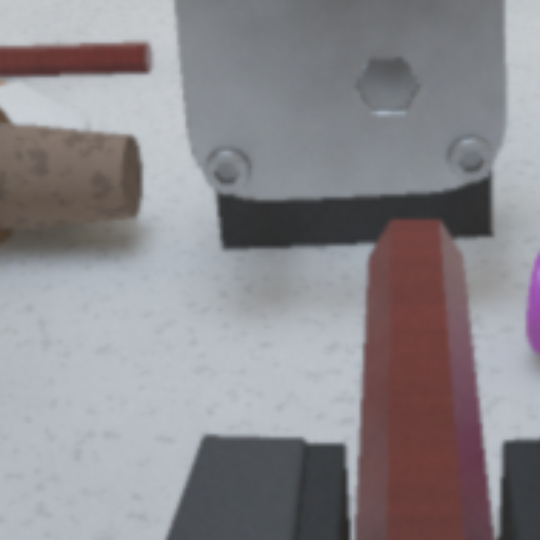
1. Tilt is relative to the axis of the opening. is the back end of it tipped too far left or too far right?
left
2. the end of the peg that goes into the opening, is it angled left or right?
right
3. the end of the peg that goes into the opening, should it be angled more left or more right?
left
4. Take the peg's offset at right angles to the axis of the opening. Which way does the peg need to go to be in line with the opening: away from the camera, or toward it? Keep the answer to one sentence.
It needs to go away from the camera.
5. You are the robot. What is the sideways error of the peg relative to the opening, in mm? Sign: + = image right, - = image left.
+1 mm
